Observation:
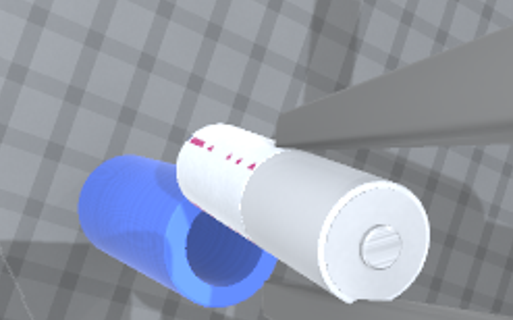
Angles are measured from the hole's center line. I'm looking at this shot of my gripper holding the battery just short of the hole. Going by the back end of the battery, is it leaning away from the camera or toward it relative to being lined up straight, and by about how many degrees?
Toward the camera, 4°
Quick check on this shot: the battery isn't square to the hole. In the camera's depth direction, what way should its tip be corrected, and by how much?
Toward the camera, 4°
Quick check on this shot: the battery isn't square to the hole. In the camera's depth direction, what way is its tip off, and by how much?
Away from the camera, 4°
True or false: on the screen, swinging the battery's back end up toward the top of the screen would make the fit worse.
False
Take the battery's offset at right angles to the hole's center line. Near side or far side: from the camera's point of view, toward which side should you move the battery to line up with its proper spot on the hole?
Far side
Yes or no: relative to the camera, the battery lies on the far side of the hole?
No
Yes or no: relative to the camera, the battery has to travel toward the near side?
No
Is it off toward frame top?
Yes
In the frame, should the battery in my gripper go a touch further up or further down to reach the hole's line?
down
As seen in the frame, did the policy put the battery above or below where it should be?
Above
